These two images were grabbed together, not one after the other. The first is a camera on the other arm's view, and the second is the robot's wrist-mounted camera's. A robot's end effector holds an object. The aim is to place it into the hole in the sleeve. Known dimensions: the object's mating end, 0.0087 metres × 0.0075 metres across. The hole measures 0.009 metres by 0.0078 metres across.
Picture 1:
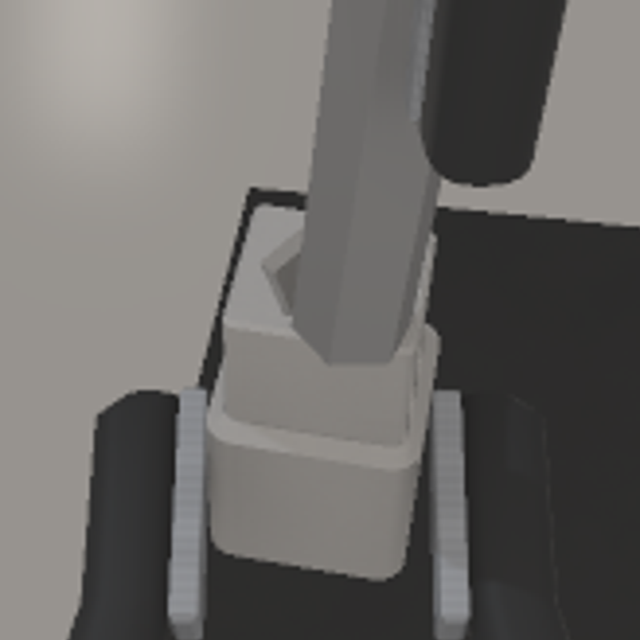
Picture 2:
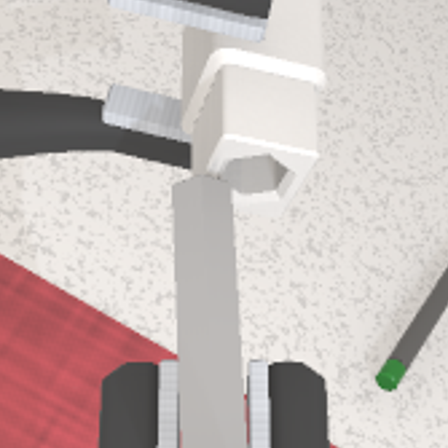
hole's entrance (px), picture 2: (253, 180)
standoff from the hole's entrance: 1.2 mm
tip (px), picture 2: (201, 190)
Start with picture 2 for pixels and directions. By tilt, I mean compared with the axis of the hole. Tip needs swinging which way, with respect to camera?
Away from the camera.
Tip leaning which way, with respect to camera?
Toward the camera.
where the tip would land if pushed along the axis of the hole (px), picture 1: (349, 341)
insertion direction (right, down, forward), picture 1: [-0.04, 0.61, 0.79]
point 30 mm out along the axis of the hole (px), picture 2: (258, 391)
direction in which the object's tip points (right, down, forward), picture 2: [-0.05, -0.93, 0.36]
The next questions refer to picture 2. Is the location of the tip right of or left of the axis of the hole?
left
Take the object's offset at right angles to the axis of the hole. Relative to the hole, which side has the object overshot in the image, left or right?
Left
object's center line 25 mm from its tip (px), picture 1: (400, 38)
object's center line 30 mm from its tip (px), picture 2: (212, 409)
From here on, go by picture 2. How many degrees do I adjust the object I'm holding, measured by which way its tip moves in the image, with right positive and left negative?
2°
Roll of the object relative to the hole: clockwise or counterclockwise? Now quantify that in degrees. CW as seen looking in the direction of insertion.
counterclockwise, 18°
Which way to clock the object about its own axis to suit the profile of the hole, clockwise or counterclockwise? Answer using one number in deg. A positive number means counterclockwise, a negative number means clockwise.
-18
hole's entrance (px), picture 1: (332, 273)
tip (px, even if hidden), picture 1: (350, 330)
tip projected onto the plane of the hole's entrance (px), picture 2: (201, 182)
